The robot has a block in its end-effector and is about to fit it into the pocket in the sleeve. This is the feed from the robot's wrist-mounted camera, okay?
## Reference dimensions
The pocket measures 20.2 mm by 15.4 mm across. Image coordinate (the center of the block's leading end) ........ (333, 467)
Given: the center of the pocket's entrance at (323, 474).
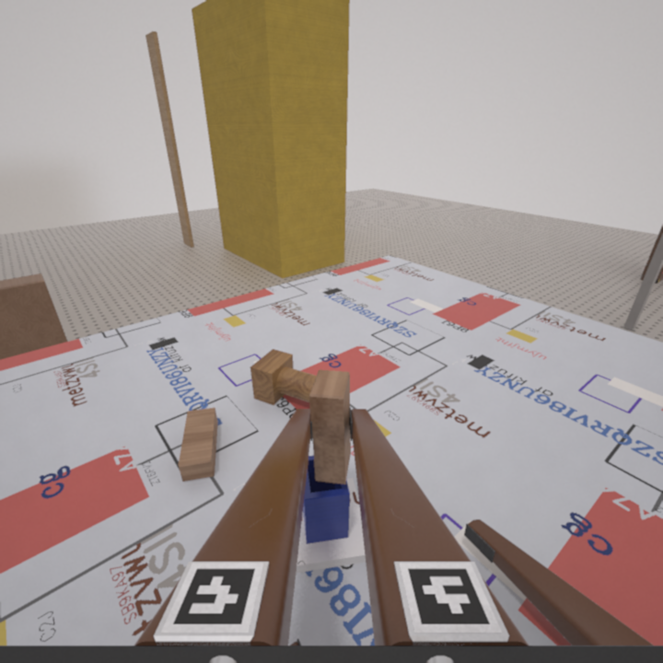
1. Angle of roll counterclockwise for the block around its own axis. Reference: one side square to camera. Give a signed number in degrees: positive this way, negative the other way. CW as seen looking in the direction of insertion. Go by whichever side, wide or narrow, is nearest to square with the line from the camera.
-12
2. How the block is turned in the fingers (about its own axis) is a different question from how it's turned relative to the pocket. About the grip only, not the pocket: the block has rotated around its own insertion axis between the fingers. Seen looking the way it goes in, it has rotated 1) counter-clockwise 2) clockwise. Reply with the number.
2
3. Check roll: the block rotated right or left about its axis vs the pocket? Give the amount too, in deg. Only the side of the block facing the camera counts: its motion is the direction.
Left, 19°
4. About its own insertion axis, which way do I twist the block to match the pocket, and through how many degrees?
Counterclockwise, through 19 degrees.
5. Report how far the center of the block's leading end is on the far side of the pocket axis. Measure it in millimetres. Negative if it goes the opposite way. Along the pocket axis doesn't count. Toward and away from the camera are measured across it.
-0.5
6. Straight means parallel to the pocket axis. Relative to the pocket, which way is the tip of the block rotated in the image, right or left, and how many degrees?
Right, 2 degrees
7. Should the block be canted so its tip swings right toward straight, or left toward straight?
Left
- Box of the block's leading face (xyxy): [317, 452, 348, 483]
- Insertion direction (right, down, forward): [0.00, 0.88, 0.48]
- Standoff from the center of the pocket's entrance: 5.1 mm
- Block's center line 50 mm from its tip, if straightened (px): (334, 386)
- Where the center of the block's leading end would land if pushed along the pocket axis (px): (333, 474)
